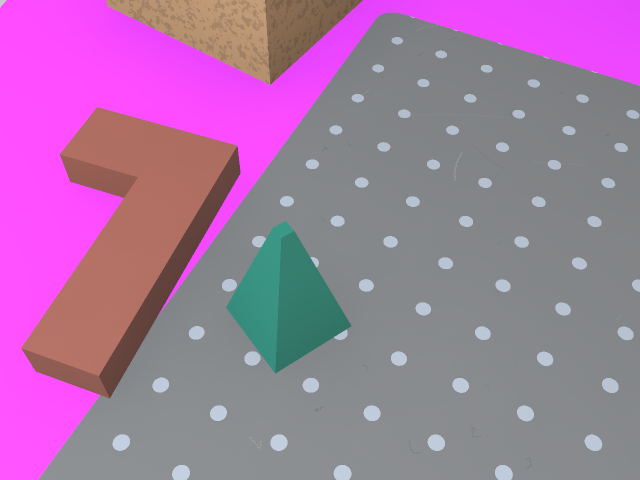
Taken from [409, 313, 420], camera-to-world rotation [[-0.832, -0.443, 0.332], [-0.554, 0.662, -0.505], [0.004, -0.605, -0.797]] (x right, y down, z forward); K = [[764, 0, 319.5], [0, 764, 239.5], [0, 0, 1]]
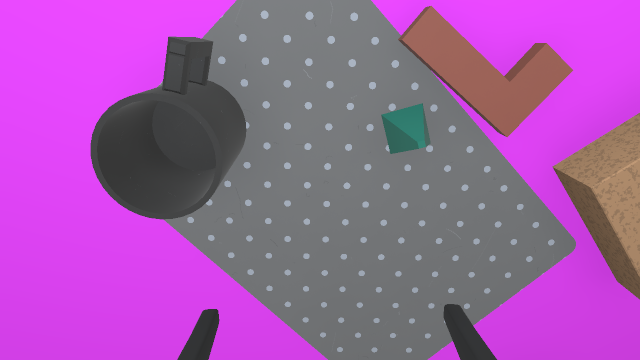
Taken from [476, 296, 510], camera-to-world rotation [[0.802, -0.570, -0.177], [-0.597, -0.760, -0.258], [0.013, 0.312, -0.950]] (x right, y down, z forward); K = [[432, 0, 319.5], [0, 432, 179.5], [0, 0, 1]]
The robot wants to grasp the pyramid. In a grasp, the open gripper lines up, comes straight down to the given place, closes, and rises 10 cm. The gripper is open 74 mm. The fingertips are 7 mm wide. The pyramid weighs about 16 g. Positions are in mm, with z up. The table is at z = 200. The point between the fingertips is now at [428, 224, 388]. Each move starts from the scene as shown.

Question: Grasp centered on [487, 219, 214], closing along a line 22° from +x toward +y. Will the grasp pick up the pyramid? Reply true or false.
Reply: false

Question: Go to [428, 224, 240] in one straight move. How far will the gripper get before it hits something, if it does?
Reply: All the way

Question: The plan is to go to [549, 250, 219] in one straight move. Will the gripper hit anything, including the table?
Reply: No
